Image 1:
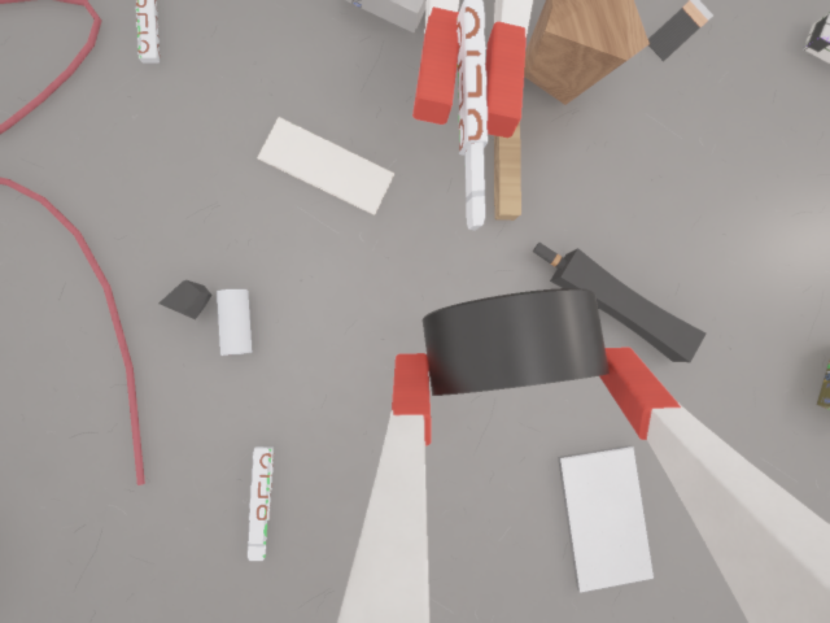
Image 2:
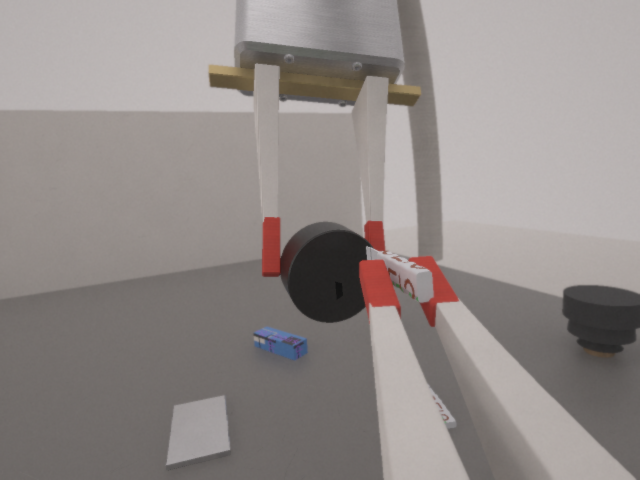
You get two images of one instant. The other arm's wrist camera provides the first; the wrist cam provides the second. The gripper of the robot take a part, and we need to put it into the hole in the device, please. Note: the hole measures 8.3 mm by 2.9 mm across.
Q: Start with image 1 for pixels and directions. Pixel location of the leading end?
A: (475, 227)
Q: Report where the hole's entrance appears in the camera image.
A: (495, 310)
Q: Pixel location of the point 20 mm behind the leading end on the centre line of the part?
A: (472, 135)
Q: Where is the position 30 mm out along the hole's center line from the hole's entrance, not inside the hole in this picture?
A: (477, 195)
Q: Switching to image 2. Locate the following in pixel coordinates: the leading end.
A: (369, 254)
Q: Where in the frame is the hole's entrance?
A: (339, 290)
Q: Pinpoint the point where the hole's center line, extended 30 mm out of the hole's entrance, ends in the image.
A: (367, 320)
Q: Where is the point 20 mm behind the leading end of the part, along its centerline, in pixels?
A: (387, 265)
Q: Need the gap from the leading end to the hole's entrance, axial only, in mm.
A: 15.9
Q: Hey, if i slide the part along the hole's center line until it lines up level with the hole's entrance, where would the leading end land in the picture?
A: (353, 244)
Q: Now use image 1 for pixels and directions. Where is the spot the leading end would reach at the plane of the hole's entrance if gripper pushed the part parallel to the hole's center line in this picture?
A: (486, 300)
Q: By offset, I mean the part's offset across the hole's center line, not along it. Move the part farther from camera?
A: Yes
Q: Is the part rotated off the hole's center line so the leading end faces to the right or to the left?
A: Left
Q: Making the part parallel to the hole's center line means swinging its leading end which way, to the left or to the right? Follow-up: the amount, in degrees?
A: 7 degrees right
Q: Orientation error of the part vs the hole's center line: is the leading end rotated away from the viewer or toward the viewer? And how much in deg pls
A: 4 degrees away
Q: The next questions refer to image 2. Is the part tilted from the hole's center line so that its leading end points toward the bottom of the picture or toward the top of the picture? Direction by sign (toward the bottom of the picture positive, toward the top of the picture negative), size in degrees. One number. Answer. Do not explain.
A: 6
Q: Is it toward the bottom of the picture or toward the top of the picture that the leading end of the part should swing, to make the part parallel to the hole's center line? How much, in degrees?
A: 6 degrees up
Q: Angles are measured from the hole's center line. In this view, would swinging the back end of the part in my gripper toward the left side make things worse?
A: Yes
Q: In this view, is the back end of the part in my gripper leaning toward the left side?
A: Yes
